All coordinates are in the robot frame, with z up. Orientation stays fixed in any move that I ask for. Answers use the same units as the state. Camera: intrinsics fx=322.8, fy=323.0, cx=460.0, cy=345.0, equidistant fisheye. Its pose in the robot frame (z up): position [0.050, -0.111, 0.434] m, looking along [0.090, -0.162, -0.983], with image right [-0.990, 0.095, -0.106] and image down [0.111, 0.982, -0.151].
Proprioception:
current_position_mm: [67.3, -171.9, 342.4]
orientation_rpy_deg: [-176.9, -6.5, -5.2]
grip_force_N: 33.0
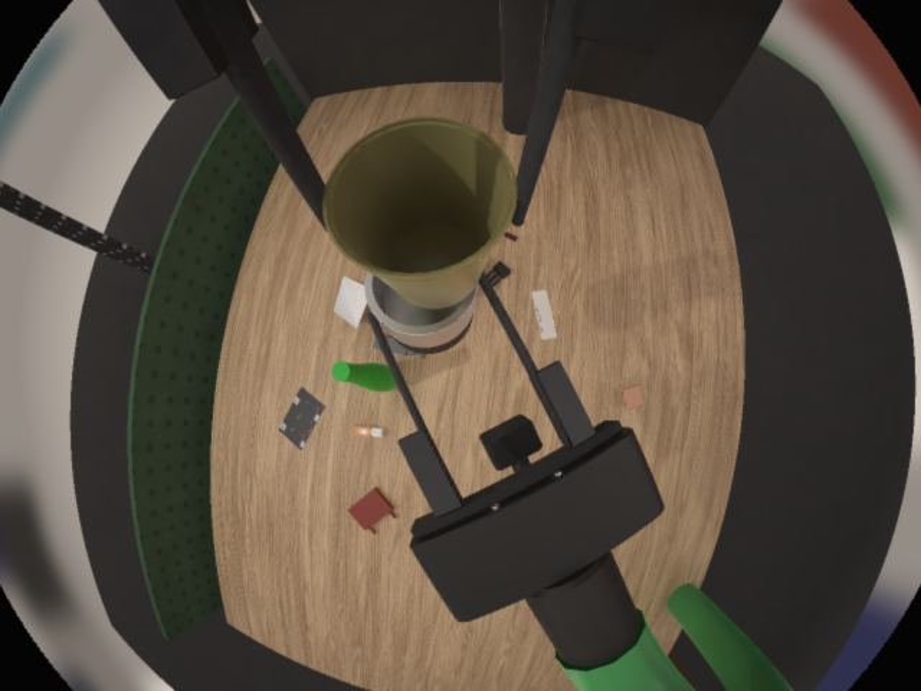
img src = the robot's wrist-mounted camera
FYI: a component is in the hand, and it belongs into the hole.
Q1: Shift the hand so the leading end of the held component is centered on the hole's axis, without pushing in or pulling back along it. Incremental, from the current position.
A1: [8.8, 4.9, 1.3]
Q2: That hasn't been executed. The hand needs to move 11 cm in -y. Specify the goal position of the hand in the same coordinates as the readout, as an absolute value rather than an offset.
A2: [67.3, -281.9, 342.4]
